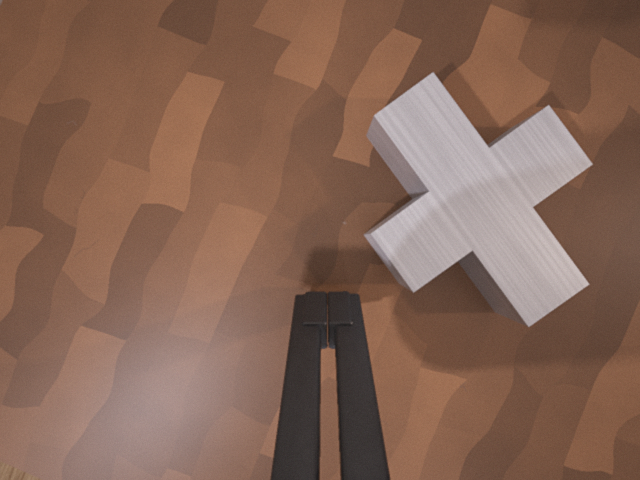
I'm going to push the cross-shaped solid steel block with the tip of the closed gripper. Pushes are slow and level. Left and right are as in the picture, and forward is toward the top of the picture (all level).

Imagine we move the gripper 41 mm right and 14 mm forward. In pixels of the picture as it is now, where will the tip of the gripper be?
[427, 268]

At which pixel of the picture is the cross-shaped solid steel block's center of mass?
[466, 202]

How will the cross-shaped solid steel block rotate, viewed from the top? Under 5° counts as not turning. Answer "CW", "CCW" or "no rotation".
CCW
